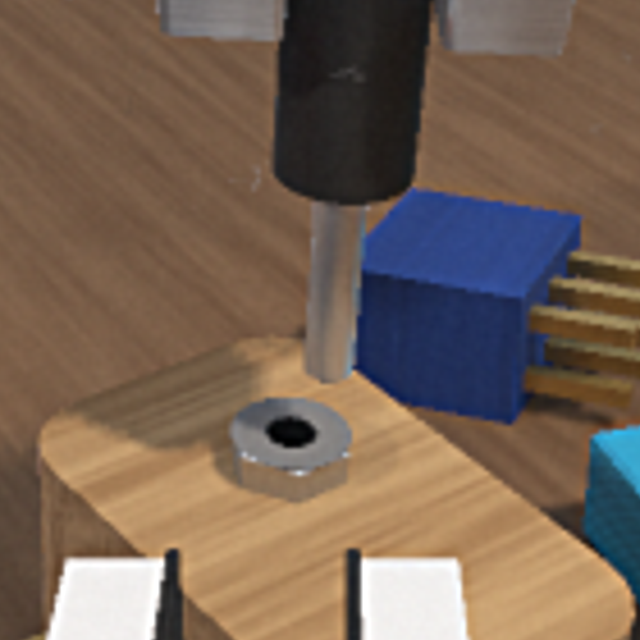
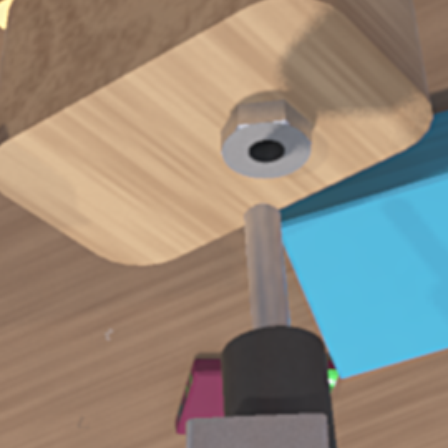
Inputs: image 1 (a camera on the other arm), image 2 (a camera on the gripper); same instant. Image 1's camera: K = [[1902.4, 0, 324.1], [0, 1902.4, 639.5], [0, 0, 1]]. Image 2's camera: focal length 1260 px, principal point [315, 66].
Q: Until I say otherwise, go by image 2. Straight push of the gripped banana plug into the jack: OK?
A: Not yet. Move the gripped banana plug 0.0009 m to the right and 0.0024 m nearer to the camera. Then slide it straight in.
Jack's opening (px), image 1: [291, 432]
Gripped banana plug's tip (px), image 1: [327, 374]
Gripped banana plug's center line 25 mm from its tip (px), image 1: [350, 81]
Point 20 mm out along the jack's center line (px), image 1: [308, 220]
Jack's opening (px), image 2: [266, 151]
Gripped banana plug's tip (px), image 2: [261, 210]
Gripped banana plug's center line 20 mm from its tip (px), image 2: [274, 371]
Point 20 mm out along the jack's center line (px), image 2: [274, 303]
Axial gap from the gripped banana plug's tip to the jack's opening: 0.0065 m
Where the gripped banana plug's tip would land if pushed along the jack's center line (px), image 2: [259, 164]
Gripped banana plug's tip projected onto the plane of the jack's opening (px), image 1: [321, 439]
